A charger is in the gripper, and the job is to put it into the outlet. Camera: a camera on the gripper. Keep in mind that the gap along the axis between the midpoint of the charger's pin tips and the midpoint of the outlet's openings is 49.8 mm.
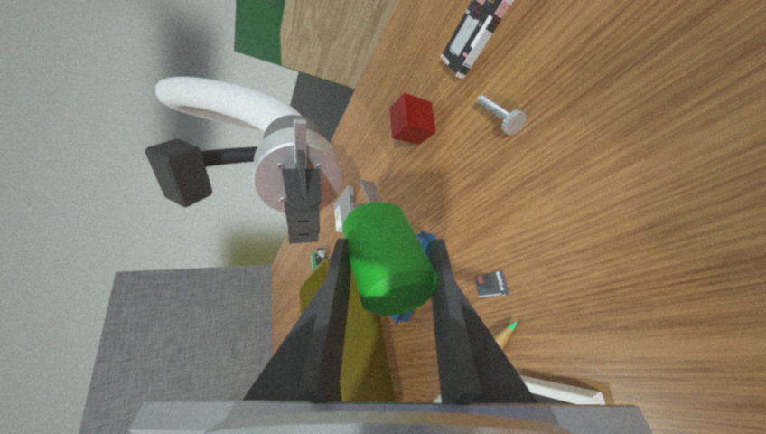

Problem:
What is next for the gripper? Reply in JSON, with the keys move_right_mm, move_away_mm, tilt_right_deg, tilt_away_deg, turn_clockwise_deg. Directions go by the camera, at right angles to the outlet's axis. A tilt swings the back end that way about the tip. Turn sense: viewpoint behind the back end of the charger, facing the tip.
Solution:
{"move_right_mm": -34.5, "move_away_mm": 60.5, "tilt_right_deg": 0, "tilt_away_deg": -3, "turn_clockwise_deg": -10}

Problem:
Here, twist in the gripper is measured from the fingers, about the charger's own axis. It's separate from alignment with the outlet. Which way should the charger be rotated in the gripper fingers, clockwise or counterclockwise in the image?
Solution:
Counterclockwise

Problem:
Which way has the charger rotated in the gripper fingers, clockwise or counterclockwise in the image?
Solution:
Clockwise

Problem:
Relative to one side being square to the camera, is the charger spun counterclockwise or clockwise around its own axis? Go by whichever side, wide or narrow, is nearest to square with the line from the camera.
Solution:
Clockwise
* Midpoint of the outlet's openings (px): (303, 228)
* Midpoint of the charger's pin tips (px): (361, 192)
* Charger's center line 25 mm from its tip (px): (377, 232)
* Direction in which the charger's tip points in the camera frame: [-0.31, -0.67, 0.67]
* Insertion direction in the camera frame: [-0.31, -0.64, 0.70]
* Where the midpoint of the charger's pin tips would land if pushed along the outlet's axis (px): (341, 142)
